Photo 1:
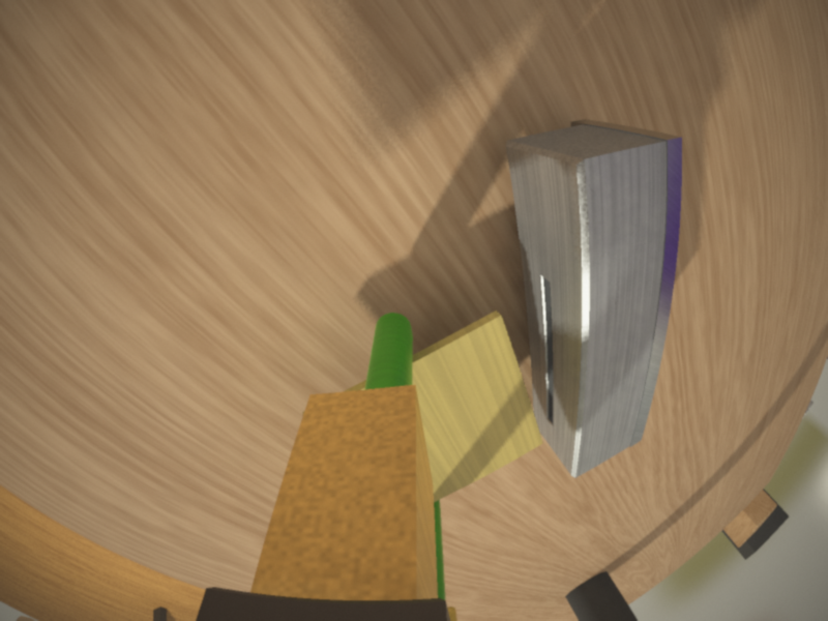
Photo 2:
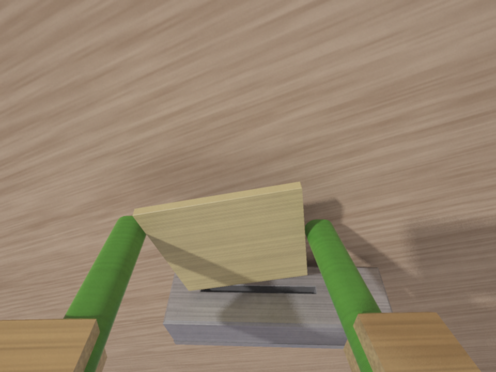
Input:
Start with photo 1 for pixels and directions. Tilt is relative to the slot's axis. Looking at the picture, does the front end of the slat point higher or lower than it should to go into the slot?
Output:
higher
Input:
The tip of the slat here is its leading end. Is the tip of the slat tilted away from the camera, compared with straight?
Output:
No
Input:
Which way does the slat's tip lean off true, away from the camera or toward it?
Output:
Toward
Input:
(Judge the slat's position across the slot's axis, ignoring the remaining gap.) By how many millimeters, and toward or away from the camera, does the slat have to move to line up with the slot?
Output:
4.0 mm toward the camera.
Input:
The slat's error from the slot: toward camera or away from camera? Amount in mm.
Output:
Away from camera, 4.0 mm.
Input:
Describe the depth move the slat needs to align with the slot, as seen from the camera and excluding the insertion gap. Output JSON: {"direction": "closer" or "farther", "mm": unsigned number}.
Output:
{"direction": "closer", "mm": 4.0}
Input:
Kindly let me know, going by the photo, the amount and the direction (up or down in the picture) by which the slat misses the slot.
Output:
Down, 3.7 mm
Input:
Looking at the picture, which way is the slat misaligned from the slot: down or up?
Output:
Down
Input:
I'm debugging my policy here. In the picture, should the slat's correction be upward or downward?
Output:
Upward
